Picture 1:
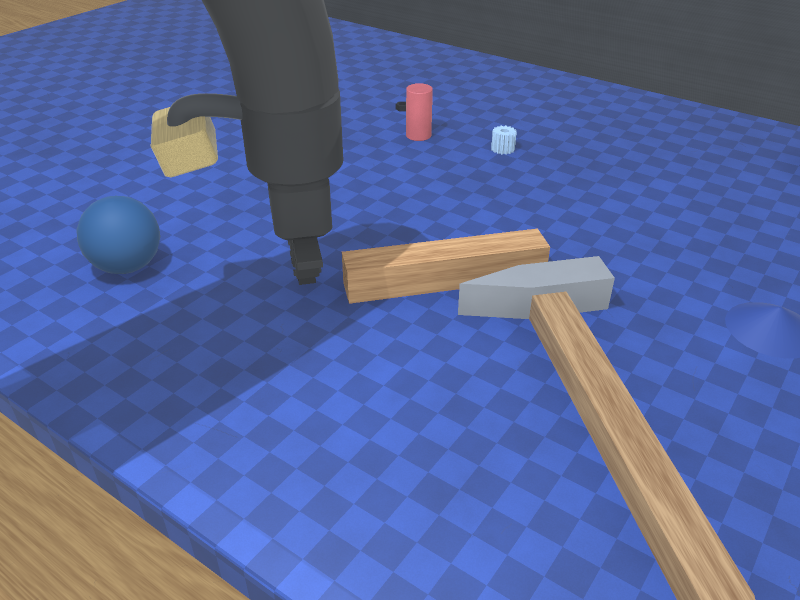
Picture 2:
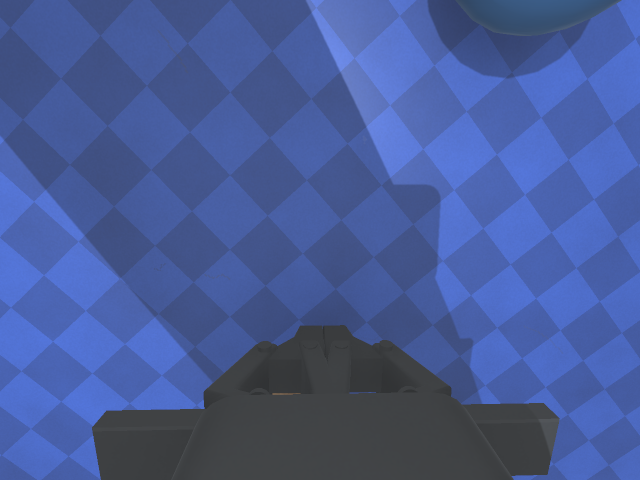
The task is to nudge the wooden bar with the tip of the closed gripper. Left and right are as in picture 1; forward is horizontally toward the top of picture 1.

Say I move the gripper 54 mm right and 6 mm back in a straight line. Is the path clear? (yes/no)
no
